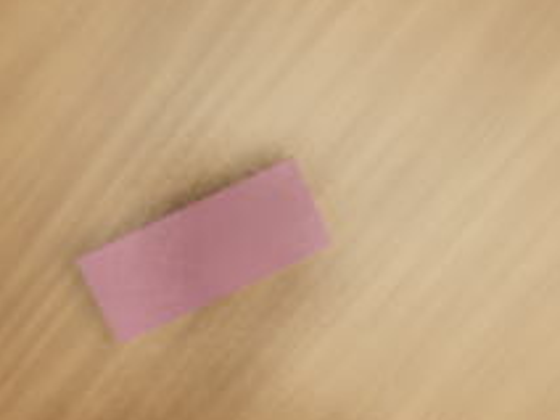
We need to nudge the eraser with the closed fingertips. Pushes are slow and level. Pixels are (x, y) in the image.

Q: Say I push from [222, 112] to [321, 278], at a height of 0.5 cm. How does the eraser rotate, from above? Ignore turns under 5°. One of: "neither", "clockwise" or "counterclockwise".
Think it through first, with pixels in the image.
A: In the image, it goes mostly down.
The center of mass is at [205, 249].
The push's line passes right of the center of mass.
Pushing down, right of the center of mass, turns it clockwise.
Answer: clockwise
